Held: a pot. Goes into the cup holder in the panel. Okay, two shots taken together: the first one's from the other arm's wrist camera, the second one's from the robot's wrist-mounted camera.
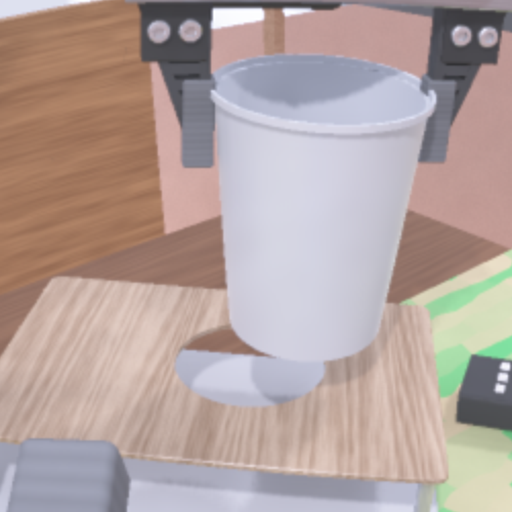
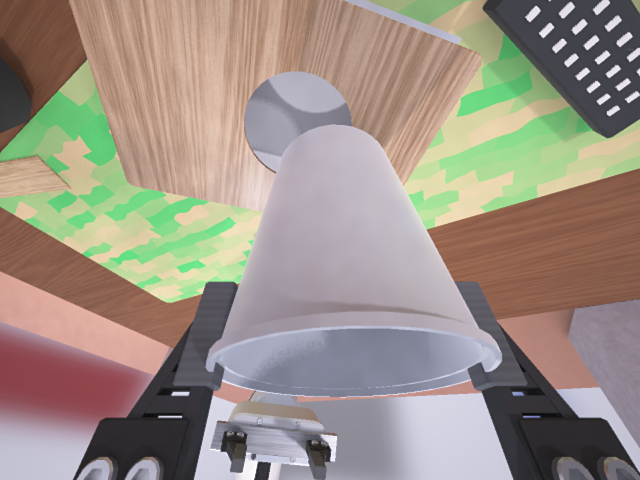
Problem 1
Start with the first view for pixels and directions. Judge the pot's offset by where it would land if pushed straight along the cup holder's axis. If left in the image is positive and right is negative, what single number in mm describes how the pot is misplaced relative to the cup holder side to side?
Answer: -16.9 mm

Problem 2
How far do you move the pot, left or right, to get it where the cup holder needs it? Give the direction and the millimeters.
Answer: 16.9 mm left

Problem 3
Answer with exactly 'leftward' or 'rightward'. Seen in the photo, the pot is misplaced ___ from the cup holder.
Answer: rightward

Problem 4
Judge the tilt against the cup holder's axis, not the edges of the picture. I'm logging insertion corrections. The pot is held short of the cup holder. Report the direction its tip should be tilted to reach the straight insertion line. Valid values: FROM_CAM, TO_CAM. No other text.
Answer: TO_CAM

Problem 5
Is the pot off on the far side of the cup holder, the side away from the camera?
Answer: No

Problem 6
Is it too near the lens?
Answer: Yes
